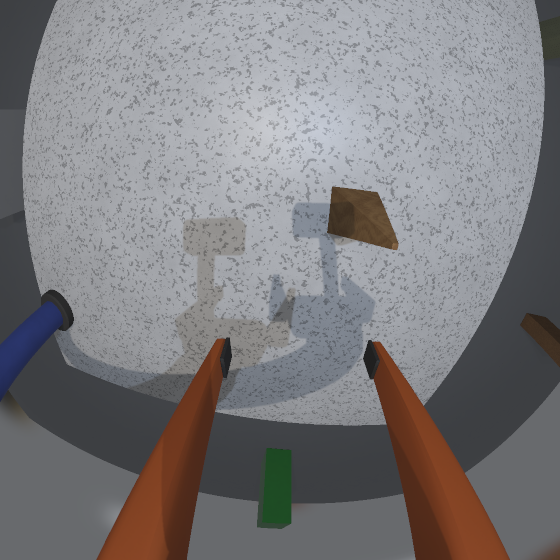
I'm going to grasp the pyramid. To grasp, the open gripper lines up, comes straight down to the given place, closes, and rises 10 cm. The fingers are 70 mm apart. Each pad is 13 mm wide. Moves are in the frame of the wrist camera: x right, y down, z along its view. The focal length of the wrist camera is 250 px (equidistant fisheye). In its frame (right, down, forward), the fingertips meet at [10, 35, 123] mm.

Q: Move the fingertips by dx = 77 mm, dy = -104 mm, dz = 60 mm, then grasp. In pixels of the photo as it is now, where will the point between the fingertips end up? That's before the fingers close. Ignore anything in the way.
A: [386, 195]

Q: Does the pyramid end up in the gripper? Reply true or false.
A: false

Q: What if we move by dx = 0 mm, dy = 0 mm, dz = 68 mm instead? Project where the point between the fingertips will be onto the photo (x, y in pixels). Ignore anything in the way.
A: [292, 325]

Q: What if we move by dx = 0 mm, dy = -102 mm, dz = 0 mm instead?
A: [298, 155]

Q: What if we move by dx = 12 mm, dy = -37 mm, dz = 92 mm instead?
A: [305, 277]

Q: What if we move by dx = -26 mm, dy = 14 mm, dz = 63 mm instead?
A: [259, 344]
